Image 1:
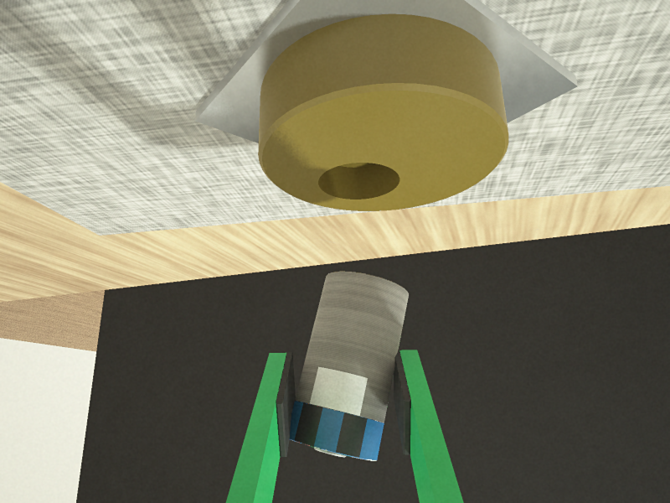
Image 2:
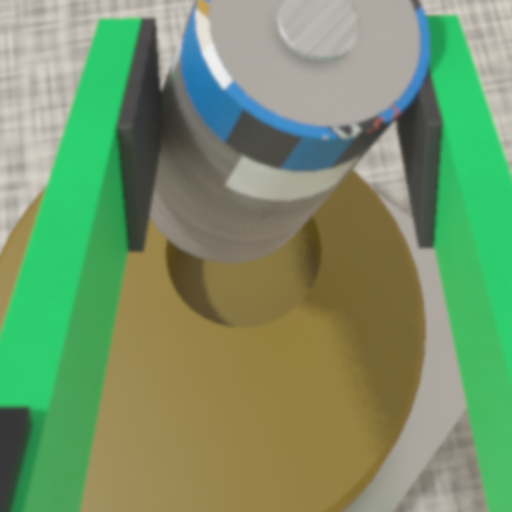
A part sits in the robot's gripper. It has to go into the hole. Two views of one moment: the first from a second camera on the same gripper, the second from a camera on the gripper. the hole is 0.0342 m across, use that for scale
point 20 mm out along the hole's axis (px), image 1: (360, 226)
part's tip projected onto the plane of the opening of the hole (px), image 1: (362, 182)
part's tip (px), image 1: (367, 285)
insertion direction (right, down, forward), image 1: [-0.02, -0.95, 0.32]
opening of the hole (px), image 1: (358, 182)
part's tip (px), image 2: (226, 175)
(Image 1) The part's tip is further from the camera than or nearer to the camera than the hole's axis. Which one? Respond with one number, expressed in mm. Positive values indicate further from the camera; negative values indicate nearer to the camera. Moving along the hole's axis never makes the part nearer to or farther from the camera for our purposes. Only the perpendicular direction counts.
0.5
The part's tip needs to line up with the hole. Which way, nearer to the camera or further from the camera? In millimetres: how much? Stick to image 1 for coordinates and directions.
0.5 mm nearer
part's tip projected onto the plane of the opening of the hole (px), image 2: (235, 248)
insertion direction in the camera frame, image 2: [-0.01, 0.43, 0.90]
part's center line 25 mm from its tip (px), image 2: (256, 124)
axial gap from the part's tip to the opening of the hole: 44.6 mm
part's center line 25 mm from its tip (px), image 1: (353, 348)
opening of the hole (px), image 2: (243, 250)
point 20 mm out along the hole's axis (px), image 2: (240, 220)
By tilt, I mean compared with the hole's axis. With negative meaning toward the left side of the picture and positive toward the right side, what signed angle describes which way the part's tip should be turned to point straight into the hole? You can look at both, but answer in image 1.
-14°
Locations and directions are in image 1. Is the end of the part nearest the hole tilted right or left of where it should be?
right
